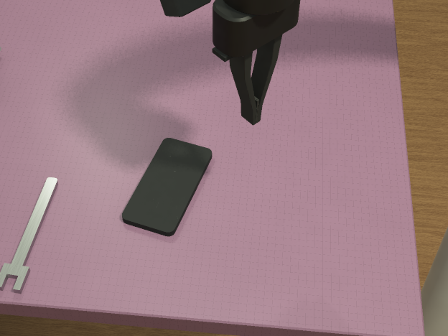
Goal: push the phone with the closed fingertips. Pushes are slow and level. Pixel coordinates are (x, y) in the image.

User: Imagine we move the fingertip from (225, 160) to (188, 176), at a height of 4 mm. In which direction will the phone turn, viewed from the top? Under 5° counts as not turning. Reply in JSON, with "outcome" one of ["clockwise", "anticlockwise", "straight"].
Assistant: {"outcome": "anticlockwise"}
